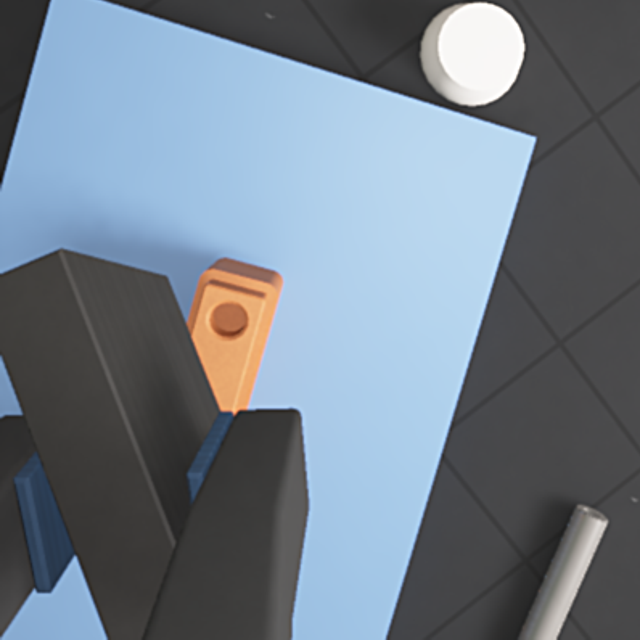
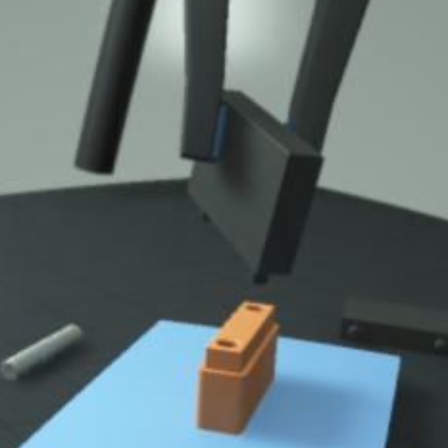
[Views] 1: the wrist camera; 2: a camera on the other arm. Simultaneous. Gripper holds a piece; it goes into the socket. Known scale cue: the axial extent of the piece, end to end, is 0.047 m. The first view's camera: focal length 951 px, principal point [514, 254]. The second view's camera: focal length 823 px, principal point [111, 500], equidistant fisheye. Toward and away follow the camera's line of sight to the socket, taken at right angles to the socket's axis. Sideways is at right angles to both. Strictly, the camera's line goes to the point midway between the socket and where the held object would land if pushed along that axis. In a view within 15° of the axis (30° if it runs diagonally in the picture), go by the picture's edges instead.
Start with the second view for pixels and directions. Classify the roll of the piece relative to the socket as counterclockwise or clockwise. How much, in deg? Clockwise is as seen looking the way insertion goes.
39° counterclockwise

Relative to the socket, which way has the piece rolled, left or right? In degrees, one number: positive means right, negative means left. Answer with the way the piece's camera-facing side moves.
39

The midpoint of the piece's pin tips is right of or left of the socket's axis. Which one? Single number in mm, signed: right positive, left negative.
-6

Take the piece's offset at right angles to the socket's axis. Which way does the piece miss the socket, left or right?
left

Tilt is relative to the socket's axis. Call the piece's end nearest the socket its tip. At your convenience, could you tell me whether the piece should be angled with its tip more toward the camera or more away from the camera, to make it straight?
Toward

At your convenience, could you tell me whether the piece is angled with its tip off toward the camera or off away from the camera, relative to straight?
Away

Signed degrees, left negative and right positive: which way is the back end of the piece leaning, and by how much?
+10°

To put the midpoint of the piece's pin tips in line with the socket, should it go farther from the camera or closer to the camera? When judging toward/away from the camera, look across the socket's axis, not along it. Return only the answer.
Farther

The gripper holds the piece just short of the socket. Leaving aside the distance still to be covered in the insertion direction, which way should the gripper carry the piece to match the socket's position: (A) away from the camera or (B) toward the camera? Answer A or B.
A

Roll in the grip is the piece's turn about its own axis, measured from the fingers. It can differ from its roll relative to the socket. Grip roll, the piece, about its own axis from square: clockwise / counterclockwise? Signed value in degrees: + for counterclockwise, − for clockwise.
22
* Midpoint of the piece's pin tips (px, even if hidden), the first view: [210, 445]
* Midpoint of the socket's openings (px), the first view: [198, 422]
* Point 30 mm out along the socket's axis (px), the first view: [172, 472]
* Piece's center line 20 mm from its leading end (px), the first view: [171, 456]
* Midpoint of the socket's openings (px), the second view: [243, 324]
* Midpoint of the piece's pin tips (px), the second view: [230, 248]
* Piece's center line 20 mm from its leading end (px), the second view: [244, 195]
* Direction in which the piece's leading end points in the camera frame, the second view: [-0.15, 0.71, 0.69]
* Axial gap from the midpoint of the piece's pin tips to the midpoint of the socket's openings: 28 mm
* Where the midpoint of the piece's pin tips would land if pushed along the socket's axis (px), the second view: [226, 326]
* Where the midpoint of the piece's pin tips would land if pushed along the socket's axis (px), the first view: [229, 403]

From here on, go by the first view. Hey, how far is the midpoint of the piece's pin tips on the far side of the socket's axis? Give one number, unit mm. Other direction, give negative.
-6

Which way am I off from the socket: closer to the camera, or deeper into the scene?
Closer to the camera.
